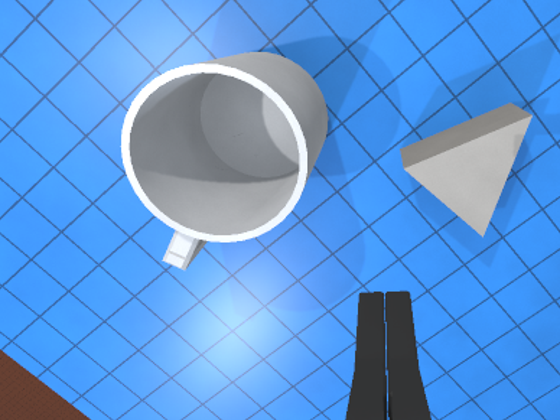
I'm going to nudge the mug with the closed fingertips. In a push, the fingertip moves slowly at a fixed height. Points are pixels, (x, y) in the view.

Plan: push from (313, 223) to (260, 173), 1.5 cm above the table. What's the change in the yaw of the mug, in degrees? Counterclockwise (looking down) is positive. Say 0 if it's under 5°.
-13
